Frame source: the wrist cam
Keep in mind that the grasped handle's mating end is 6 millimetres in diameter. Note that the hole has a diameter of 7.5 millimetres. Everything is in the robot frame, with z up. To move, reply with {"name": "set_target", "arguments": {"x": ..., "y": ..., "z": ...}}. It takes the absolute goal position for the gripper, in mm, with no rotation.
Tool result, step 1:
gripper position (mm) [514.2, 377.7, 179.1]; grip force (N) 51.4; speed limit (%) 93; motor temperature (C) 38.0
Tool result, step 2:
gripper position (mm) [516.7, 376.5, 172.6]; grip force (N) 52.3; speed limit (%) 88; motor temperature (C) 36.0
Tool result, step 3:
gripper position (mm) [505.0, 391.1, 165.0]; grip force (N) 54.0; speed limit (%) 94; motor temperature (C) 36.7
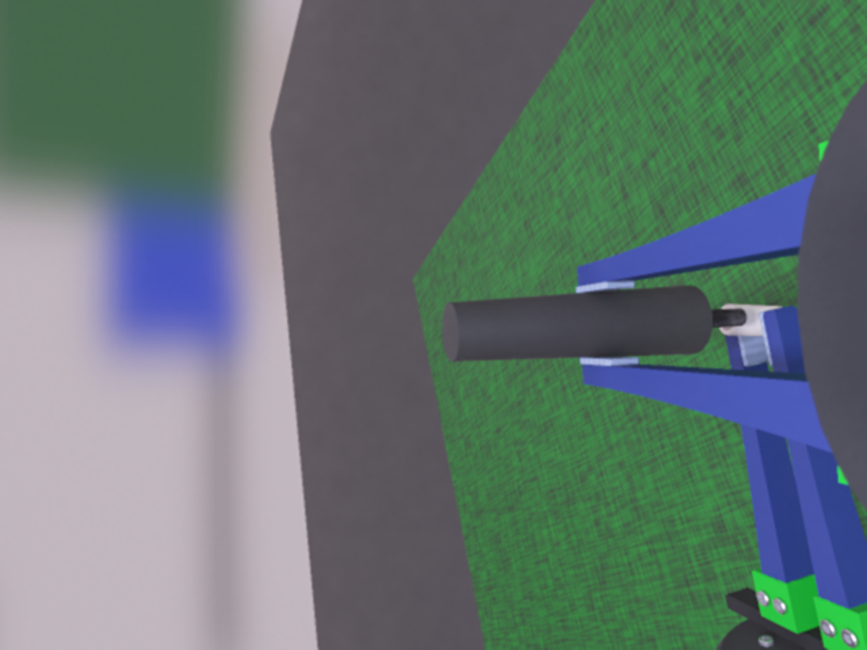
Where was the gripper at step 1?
[514.2, 377.7, 179.1]
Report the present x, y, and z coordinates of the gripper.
[505.0, 391.1, 165.0]
